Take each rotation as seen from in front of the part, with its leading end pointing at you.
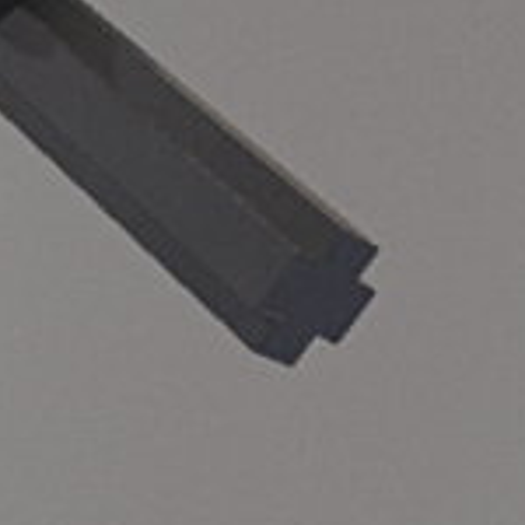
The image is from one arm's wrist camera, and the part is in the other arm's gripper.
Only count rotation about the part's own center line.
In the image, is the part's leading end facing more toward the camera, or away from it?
toward

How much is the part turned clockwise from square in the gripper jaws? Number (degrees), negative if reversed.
-27

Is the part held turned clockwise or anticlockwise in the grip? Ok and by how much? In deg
27° anticlockwise
